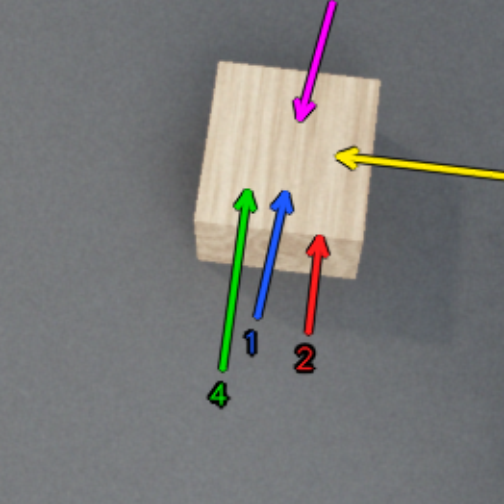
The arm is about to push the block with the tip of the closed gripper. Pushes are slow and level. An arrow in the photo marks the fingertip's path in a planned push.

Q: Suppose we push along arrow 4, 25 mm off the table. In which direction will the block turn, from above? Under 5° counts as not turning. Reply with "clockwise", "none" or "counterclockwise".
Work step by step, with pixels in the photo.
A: The push goes from (222, 368) to (247, 192).
In the photo, it goes mostly up.
The center of mass is at (287, 171). Projected to the push's height, it's at (288, 164).
The push's line passes left of the center of mass.
Pushing up, left of the center of mass, turns it clockwise.
Answer: clockwise
